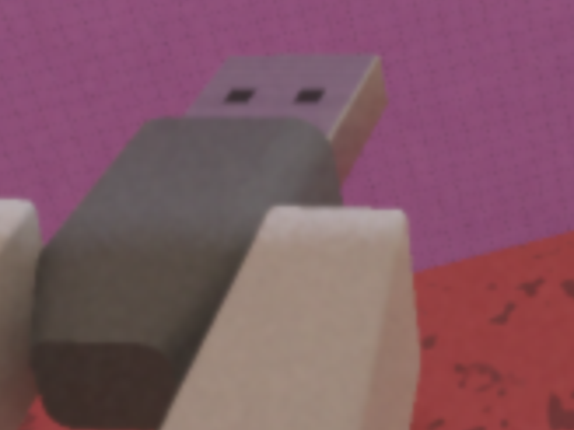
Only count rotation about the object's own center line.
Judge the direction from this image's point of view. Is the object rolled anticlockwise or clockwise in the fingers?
anticlockwise
